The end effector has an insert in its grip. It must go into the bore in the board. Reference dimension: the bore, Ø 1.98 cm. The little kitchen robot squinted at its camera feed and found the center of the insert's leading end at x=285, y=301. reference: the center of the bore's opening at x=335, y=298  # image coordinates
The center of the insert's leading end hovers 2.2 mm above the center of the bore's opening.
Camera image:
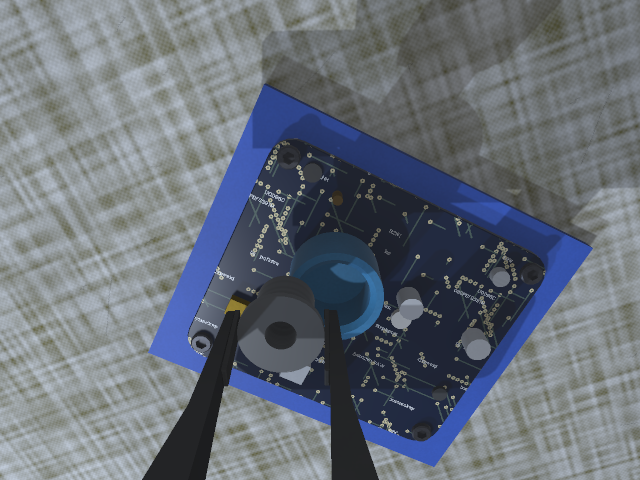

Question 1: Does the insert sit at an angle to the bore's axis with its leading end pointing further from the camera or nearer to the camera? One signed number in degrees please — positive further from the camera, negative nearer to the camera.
-0.1
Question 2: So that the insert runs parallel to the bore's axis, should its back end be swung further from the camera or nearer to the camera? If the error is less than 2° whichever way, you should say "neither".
neither
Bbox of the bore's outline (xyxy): [299, 265, 370, 329]
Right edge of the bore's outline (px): x=370, y=299
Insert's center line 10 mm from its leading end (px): x=283, y=320
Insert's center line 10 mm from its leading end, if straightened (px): x=283, y=320
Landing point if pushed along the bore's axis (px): x=286, y=298
